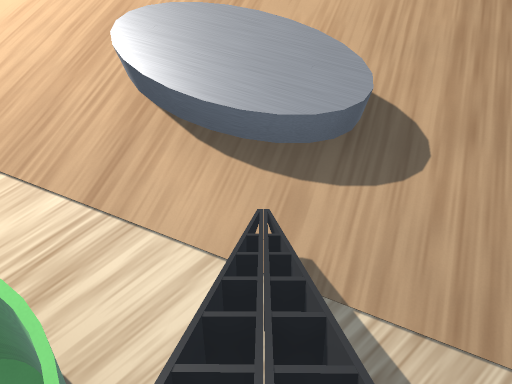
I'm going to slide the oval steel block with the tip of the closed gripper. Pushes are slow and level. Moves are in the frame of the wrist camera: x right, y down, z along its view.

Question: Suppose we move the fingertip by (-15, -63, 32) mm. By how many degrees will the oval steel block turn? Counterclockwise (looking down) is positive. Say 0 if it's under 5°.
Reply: 0

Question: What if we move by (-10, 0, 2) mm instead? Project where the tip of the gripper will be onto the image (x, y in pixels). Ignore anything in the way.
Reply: (240, 213)
